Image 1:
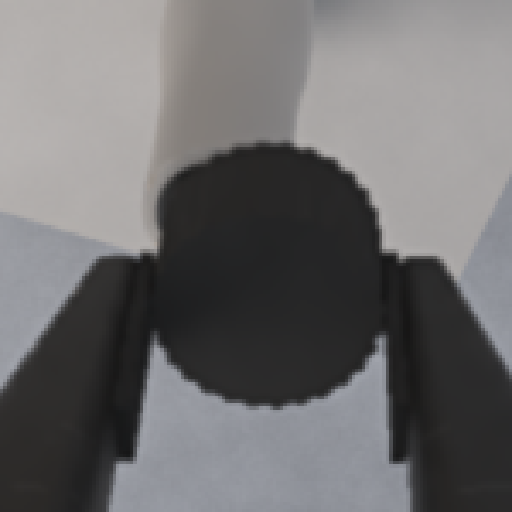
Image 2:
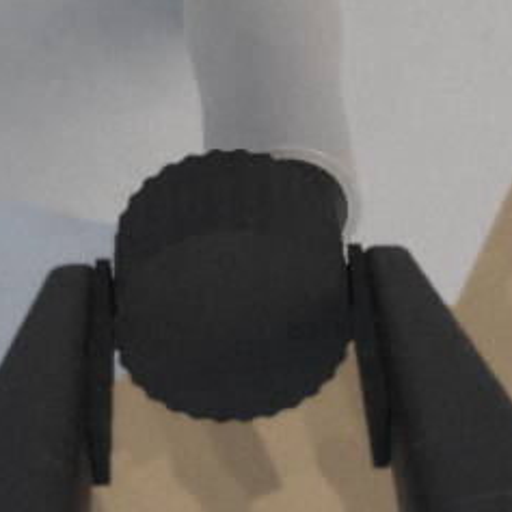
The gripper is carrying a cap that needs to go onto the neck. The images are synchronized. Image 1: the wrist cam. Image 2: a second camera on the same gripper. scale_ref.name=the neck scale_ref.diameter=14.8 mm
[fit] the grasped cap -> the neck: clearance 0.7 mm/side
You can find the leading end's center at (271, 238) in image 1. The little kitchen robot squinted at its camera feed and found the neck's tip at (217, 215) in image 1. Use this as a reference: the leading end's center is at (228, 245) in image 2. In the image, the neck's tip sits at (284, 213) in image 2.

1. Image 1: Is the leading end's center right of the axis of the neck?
yes

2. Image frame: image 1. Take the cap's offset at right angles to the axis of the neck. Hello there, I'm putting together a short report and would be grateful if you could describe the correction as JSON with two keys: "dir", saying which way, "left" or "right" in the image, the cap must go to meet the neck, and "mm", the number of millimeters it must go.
{"dir": "left", "mm": 5.4}

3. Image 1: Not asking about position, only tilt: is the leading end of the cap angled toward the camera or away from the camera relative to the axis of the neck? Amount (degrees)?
0 degrees
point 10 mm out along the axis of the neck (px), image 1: (211, 271)
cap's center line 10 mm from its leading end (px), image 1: (268, 297)
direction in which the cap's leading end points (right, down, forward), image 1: [0.00, -0.58, 0.81]
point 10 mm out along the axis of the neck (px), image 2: (291, 274)
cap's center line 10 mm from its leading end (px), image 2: (232, 310)
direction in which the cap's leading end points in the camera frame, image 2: [-0.05, -0.55, 0.83]
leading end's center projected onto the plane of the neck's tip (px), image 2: (226, 217)
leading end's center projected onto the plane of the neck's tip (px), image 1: (273, 214)

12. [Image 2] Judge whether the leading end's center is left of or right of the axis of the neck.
left

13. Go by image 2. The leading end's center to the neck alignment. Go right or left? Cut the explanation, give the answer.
right
